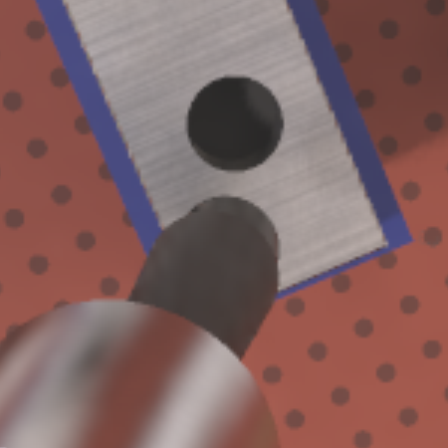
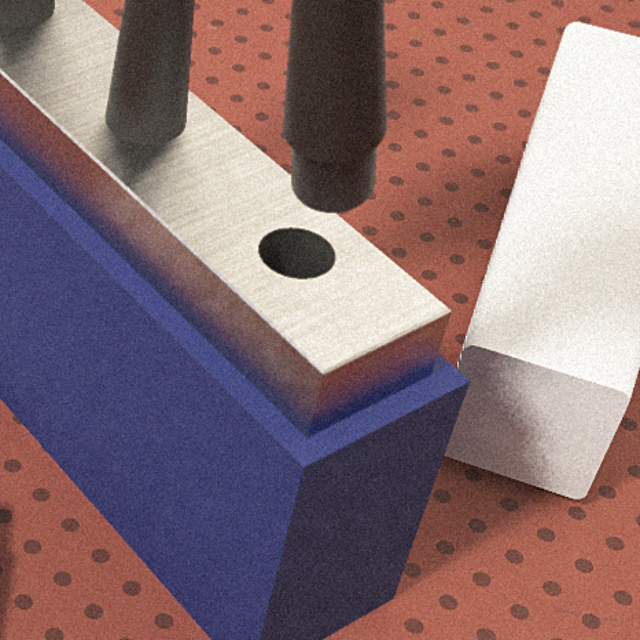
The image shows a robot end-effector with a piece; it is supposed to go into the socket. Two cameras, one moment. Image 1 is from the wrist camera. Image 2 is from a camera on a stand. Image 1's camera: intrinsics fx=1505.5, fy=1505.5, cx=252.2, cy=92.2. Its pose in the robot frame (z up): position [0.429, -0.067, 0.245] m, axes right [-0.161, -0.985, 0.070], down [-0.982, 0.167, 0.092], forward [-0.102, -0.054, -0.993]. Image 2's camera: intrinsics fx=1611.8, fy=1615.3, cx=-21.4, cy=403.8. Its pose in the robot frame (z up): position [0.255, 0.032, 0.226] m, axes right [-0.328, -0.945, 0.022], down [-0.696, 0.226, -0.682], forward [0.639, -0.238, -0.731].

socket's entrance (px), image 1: (234, 123)
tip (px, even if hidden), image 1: (228, 245)
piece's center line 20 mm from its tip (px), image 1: (197, 305)
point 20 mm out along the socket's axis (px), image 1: (246, 145)
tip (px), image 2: (332, 184)
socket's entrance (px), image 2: (296, 252)
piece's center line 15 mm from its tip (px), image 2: (335, 101)
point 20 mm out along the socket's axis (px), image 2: (320, 144)
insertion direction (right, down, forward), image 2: [-0.02, 0.68, 0.73]
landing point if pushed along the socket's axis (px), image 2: (305, 302)
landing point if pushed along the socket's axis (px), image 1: (218, 210)

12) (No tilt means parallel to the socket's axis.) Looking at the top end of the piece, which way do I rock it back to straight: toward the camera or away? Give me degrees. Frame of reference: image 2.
Away from the camera, 9°

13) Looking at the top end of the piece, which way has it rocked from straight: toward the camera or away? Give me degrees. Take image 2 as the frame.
Toward the camera, 9°

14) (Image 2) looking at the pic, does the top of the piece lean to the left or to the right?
left

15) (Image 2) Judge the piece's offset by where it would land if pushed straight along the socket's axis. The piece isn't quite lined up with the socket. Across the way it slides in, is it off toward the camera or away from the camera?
toward

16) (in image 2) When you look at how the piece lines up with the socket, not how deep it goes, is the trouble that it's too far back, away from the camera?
No
